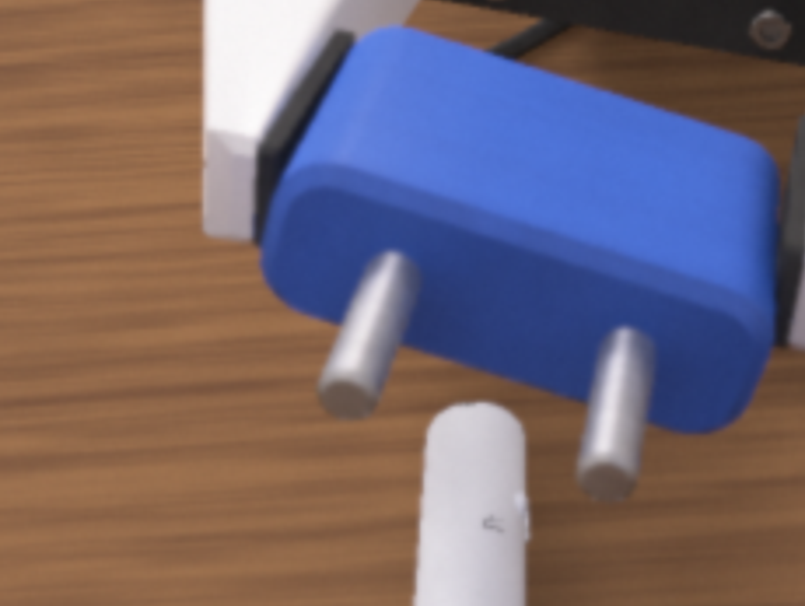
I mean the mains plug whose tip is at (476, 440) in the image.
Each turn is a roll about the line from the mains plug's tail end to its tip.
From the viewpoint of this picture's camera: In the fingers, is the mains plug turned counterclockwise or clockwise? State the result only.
Clockwise
